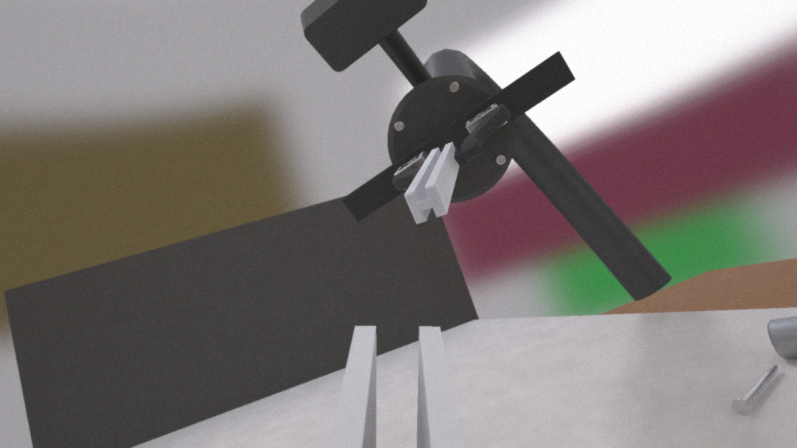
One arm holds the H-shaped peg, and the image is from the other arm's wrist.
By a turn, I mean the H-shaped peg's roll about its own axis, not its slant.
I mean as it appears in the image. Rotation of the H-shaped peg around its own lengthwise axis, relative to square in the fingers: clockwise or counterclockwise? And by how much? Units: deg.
clockwise, 12 degrees
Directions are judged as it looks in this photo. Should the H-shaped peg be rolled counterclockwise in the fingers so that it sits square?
yes
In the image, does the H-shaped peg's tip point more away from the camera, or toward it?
toward
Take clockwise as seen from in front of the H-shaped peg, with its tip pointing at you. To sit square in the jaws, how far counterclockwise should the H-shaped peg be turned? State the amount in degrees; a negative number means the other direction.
12
